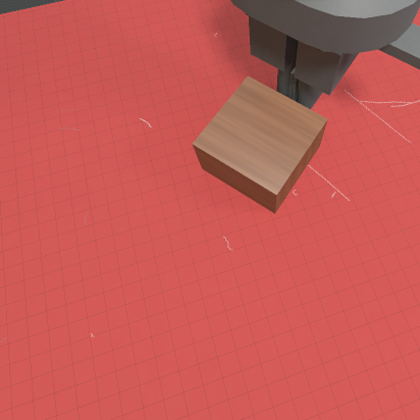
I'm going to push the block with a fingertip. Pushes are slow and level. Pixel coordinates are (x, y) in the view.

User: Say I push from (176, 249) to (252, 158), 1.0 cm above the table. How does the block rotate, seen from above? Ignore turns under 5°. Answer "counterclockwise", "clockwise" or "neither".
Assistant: neither
